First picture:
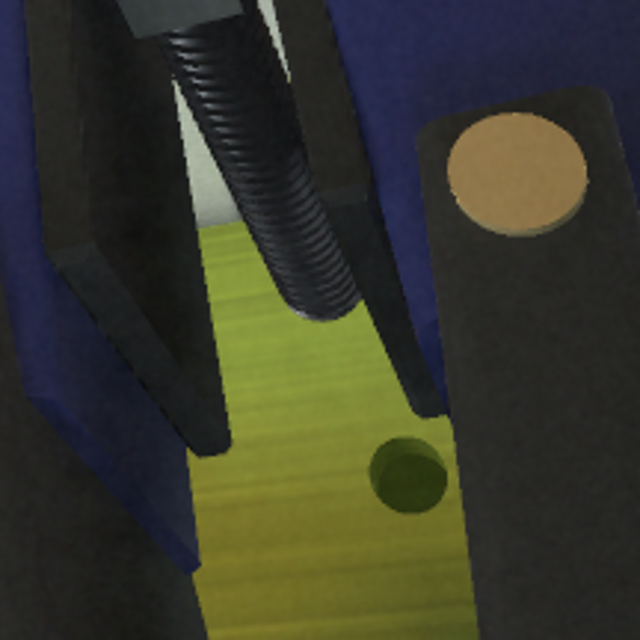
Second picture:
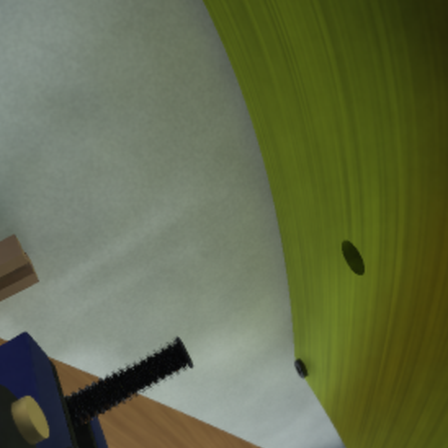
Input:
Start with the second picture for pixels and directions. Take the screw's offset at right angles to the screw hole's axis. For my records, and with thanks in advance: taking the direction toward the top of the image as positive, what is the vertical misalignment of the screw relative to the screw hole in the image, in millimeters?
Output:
+1 mm
